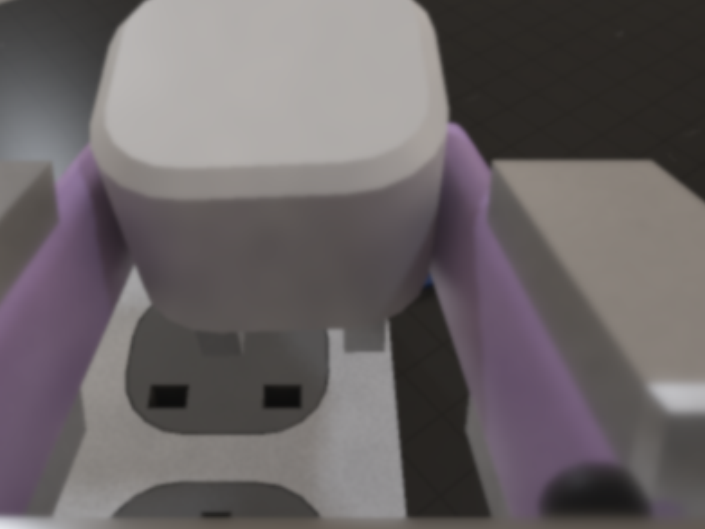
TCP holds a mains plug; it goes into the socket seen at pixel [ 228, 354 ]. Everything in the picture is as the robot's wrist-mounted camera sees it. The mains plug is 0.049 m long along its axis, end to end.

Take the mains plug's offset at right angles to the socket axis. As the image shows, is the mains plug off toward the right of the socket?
Yes

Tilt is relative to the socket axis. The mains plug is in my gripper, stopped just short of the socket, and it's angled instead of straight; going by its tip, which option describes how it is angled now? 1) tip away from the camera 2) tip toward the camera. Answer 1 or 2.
1

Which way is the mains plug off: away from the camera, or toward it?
toward

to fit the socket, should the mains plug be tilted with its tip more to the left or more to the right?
left

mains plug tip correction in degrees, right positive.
-4

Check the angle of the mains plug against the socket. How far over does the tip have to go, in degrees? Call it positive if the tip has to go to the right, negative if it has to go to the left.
-4°
